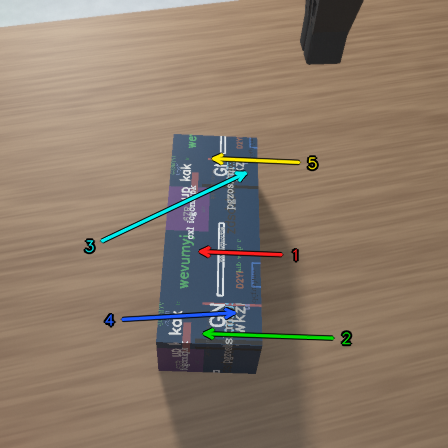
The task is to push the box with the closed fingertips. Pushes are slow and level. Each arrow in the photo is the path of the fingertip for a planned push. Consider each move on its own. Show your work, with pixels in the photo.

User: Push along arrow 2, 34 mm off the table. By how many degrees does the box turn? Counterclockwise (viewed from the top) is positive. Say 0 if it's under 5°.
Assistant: Center of mass: (211, 245)
Path: (332, 338) to (204, 333)
Looking along the push, its line passes 68 mm left of the center of mass.
Pushing on the left turns it clockwise.
Answer: -22

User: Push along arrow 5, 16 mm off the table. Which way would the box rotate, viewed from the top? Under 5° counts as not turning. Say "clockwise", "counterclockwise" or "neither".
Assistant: Center of mass: (211, 245)
Path: (298, 162) to (213, 158)
Looking along the push, its line passes 75 mm right of the center of mass.
Pushing on the right turns it counterclockwise.
Answer: counterclockwise

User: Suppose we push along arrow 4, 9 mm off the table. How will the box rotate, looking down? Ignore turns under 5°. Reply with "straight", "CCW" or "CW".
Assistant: Center of mass: (211, 245)
Path: (123, 319) to (233, 312)
Looking along the push, its line passes 43 mm right of the center of mass.
Pushing on the right turns it counterclockwise.
Answer: CCW
